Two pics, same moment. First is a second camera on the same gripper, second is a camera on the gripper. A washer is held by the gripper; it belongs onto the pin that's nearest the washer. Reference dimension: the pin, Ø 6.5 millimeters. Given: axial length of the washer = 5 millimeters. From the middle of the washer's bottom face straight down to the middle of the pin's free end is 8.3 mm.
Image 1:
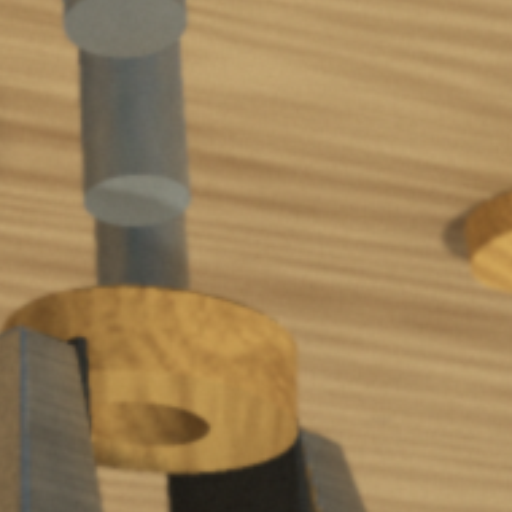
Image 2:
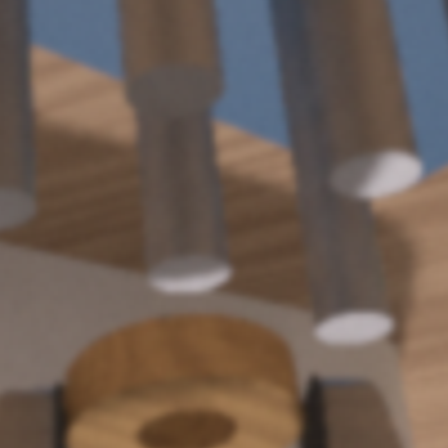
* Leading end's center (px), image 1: (149,341)
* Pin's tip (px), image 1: (137,201)
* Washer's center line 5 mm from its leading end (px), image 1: (144,424)
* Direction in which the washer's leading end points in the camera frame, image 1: [0.09, -0.83, 0.54]
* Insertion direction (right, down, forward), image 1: [-0.01, -0.80, 0.60]
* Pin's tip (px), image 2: (189,274)
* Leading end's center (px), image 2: (178,370)
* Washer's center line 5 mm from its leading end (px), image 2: (186,432)
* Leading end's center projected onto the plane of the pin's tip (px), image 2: (169,270)
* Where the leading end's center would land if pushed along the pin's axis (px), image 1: (142,215)
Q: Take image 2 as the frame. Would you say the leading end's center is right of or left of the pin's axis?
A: Left
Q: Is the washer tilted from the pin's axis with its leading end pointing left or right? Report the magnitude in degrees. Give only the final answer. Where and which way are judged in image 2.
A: Left, 2°
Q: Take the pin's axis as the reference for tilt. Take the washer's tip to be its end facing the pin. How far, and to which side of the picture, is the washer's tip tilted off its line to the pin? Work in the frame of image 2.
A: 2° to the left
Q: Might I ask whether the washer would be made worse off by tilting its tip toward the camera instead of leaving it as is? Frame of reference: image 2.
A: No
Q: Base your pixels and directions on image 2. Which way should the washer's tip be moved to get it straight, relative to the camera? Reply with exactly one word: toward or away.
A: toward
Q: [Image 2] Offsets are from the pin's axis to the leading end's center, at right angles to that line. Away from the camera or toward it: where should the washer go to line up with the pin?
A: Away from it
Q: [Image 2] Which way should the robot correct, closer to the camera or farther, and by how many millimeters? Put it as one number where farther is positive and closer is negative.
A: +1.1 mm
